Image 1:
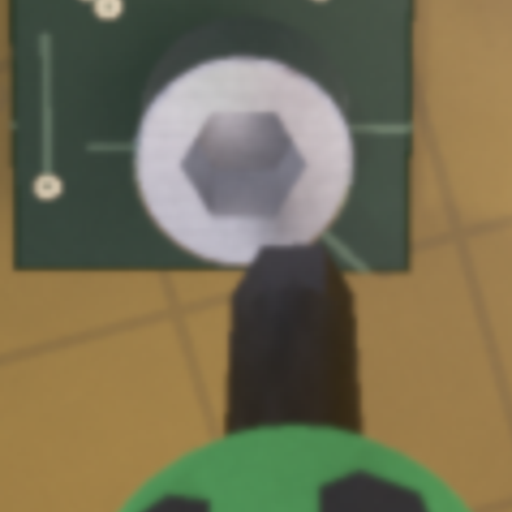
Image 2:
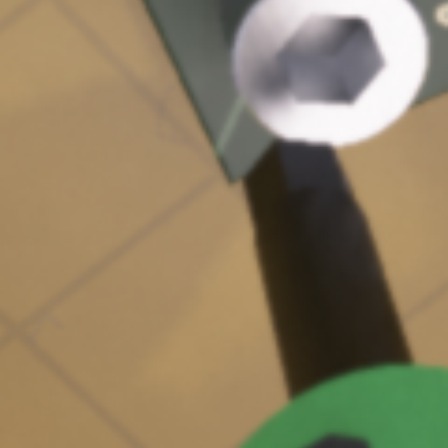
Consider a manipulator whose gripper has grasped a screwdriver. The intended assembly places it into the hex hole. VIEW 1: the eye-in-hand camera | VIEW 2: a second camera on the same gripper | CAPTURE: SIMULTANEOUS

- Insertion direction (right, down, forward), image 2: [-0.23, -0.35, 0.91]
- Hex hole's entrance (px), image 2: (332, 60)
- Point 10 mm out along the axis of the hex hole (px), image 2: (349, 110)
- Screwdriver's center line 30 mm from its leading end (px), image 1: (293, 477)
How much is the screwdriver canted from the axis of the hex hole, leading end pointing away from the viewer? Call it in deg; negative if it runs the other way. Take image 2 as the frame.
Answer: 0
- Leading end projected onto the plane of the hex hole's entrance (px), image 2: (281, 125)
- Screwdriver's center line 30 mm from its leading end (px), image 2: (350, 375)
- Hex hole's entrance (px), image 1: (243, 164)
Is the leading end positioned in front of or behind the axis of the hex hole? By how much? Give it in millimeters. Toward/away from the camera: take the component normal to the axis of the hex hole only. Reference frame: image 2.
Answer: Behind, 4.4 mm
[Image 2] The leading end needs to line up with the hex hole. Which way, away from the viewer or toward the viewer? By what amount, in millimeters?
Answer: Toward, 4.4 mm
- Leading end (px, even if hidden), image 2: (296, 179)
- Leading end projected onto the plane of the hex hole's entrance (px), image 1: (292, 241)
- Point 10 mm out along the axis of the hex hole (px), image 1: (241, 211)
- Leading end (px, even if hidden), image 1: (292, 291)
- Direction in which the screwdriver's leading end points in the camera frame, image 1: [0.00, -0.21, 0.98]
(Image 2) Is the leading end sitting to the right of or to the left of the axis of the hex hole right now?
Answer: Left
